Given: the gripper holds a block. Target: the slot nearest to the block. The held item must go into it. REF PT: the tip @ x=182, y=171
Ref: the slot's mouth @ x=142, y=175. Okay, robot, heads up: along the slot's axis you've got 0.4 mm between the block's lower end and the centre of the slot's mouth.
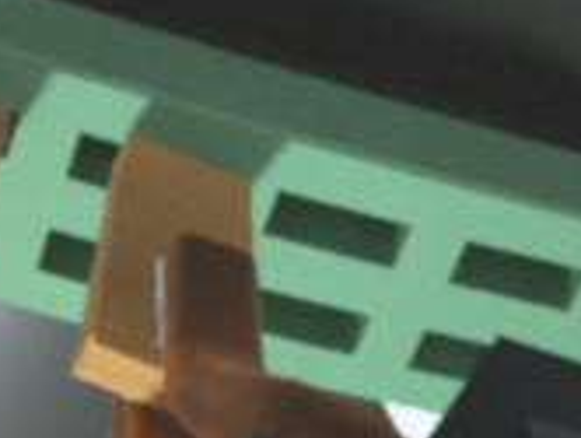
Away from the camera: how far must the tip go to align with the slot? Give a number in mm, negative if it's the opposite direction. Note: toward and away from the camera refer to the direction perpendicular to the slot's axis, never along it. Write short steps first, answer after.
Tip at x=182, y=171, slot at x=142, y=175
Gap along the axis ≈ 0.4 mm
Pushed straight in, it lands at x=182, y=169
Its miss has a component of 8.8 px nearer to the camera
Scale that way ≈ 7.32 px/mm
Offset = 8.8 / 7.32 = 1.2 mm
Final answer: 1.2

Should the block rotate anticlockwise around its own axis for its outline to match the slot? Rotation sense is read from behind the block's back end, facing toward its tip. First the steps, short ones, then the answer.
Across its tip, its midline runs from x=126, y=147 to x=237, y=194
Matched to the slot, that would run from x=123, y=153 to x=239, y=188
So it's rolled about 7° clockwise
Final answer: yes

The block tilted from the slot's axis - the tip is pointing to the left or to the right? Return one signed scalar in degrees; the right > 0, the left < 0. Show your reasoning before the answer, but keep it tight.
Tip at x=182, y=171
10 mm back along its center line: x=179, y=206
If it were straight, that would be at x=180, y=210
The difference has a component of 1.2 px to the left
At about 8.82 px/mm, that's 1.2 / 8.82 = 0.1 mm
Its back end leans asin(0.1 / 10) = 1° that way, so its tip points to the right
Final answer: 1
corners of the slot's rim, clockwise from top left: x=79, y=131, x=220, y=172, x=203, y=218, x=65, y=177
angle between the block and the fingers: 5°
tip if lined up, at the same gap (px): x=142, y=177
